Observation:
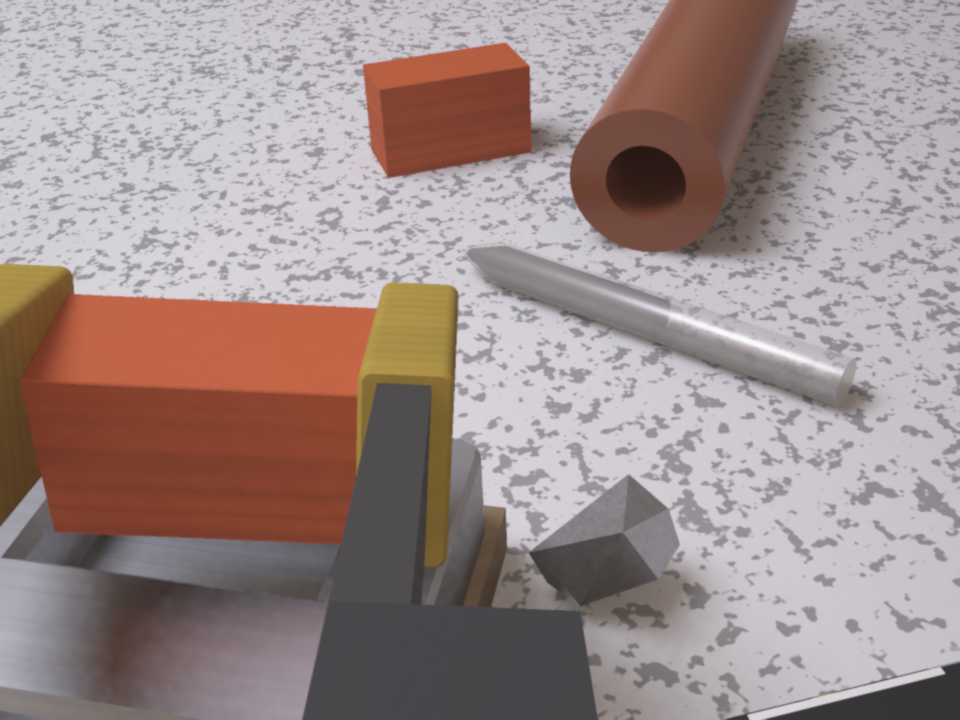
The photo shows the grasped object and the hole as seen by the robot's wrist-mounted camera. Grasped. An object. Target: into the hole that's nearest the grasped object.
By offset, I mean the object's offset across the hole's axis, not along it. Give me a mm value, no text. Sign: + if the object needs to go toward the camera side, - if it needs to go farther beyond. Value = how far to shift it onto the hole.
-5.3

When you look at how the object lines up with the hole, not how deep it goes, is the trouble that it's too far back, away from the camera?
No

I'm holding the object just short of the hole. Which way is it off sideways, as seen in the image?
Right.

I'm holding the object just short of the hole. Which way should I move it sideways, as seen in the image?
Left.

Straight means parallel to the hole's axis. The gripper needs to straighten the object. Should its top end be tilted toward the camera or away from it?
away

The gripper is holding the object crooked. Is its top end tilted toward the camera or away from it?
toward

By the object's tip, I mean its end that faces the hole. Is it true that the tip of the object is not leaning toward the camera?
Yes

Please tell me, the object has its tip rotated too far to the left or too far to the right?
Too far to the left.

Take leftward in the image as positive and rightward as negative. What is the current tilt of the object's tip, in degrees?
5°

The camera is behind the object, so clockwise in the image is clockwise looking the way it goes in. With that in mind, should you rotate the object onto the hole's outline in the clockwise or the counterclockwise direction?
Rotate it in the clockwise direction.

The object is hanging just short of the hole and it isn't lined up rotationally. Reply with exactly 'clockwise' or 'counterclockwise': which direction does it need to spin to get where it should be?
clockwise
